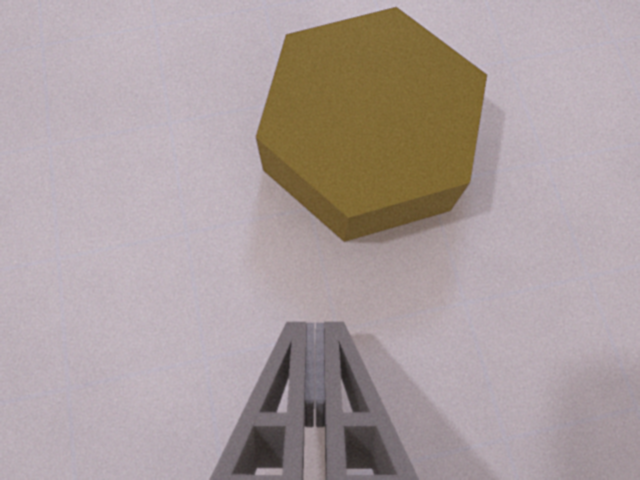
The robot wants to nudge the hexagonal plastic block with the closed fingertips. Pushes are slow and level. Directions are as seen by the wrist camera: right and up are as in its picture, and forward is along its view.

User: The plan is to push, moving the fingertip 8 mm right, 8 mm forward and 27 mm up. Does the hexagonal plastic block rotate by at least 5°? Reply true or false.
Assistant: false
